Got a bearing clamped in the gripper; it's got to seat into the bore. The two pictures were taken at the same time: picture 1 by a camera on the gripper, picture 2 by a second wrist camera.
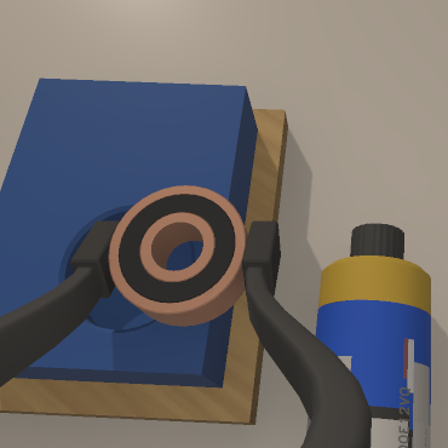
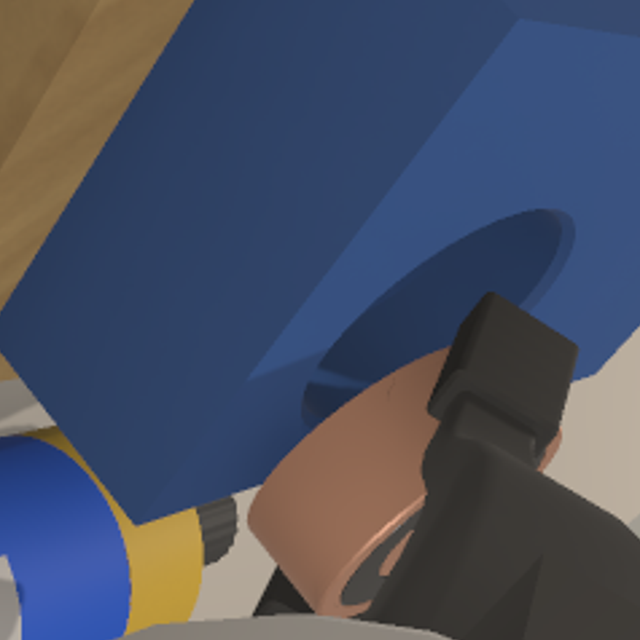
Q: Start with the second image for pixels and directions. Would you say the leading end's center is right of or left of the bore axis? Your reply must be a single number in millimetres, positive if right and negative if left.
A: -13.2

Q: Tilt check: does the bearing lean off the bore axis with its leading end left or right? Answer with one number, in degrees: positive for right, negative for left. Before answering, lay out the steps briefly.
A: Leading end at (378, 439)
10 mm back along its center line: (434, 507)
If it were straight, that would be at (434, 507)
The difference has a component of 0.0 px right
At about 9.54 px/mm, that's 0.0 / 9.54 = 0.0 mm
Its back end leans asin(0.0 / 10) = 0° that way
=> 0

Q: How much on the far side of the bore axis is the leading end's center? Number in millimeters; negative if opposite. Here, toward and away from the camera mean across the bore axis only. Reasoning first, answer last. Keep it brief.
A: The second image: leading end at (378, 439), bore at (445, 323)
The first image: leading end at (190, 263), bore at (127, 265)
Let g be the gap along the axis, d the offset away from the second image's camera, and s the offset to the right in the second image
s ≈ -13.2 mm
In the second image it looks 5.4 mm out along the axis: 0.94 g + 0.33 d + 0.02 s = 5.4
In the first image it looks -10.6 mm across the axis (down is positive): -1.0 d + 0.01 s = -10.6
Solving: g = 2.4 mm, d = 10.5 mm
=> 10.5

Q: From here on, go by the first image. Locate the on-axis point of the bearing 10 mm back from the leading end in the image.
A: (180, 249)

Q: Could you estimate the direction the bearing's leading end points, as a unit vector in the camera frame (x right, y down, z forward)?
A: [0.00, 0.43, 0.90]

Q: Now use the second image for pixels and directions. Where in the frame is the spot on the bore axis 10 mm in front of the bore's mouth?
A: (505, 393)

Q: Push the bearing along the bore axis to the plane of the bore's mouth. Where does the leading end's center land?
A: (365, 424)

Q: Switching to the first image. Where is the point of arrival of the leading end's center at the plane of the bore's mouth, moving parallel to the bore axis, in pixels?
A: (193, 266)
